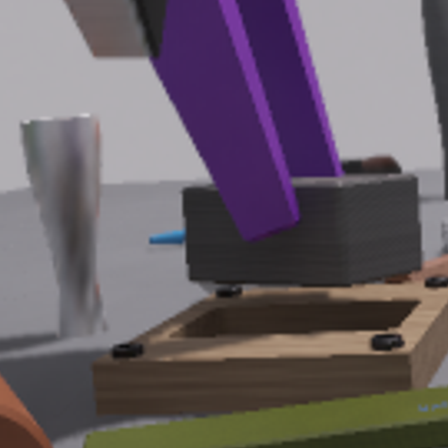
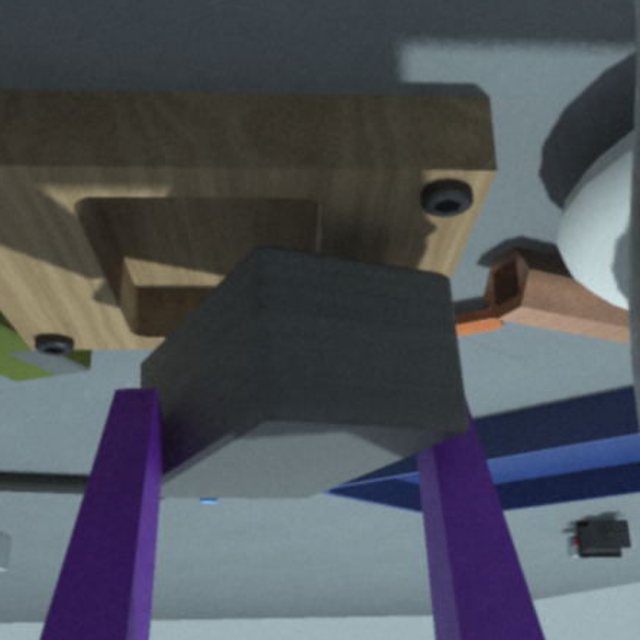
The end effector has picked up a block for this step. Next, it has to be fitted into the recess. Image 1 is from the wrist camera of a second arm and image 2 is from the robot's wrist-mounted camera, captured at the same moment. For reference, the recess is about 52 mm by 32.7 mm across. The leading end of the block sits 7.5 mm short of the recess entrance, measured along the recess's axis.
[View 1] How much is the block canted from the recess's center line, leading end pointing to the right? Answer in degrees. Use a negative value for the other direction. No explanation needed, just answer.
-1

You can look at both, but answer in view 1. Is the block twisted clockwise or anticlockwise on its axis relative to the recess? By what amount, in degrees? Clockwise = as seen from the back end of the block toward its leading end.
Clockwise, 25 deg

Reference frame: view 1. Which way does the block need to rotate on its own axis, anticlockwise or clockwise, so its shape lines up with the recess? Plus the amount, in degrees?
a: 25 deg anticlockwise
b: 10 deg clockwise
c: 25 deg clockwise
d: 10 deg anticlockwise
a

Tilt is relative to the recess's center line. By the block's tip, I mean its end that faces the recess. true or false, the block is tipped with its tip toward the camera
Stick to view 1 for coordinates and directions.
true

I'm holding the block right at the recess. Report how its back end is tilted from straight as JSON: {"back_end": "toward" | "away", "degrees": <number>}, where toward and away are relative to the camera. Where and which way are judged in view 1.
{"back_end": "away", "degrees": 3}

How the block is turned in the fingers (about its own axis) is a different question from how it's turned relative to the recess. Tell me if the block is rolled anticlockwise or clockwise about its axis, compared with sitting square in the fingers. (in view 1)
Clockwise

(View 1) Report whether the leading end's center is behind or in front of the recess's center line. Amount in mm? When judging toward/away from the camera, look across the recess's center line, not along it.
Behind, 10.5 mm
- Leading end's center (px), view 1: (304, 276)
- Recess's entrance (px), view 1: (298, 317)
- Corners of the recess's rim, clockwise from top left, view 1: (162, 338), (214, 307), (423, 298), (396, 330)
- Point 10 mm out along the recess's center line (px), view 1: (294, 274)
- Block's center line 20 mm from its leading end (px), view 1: (298, 191)
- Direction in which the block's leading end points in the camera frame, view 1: [0.06, 1.00, 0.06]
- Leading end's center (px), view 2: (281, 321)
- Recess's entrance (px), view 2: (213, 279)
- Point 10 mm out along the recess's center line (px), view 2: (211, 339)
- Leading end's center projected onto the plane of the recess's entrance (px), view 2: (281, 277)
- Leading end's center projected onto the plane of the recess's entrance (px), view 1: (307, 308)
